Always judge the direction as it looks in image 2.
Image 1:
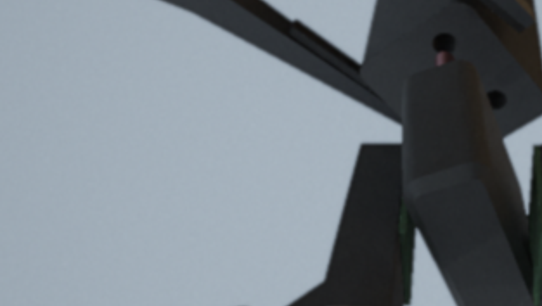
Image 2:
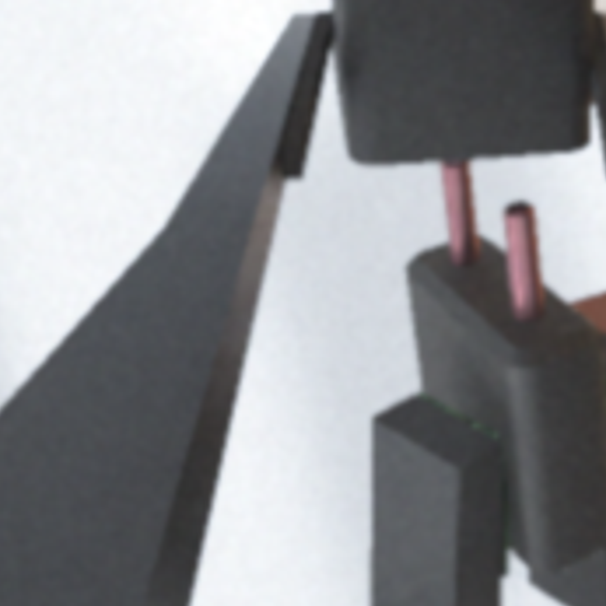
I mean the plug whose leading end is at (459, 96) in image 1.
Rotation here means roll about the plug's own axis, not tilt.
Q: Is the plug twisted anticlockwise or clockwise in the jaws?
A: Clockwise

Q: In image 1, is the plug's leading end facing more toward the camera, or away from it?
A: Away
